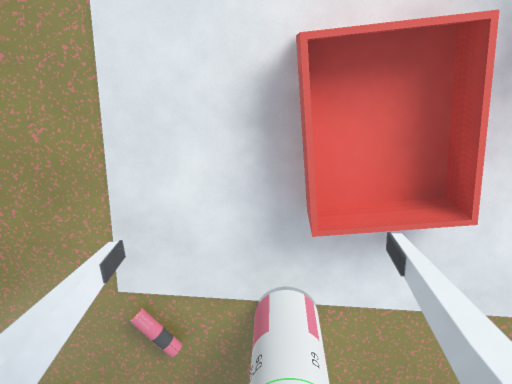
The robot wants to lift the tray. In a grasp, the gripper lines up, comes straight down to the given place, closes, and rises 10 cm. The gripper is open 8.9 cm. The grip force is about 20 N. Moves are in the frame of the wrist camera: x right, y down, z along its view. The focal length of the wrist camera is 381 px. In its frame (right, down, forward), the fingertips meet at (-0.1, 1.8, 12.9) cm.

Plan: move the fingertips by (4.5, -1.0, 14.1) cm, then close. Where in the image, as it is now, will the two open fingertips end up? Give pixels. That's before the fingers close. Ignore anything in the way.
(255, 205) and (381, 200)

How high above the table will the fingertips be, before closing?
1.9 cm

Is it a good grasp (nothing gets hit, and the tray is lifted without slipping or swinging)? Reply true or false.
true
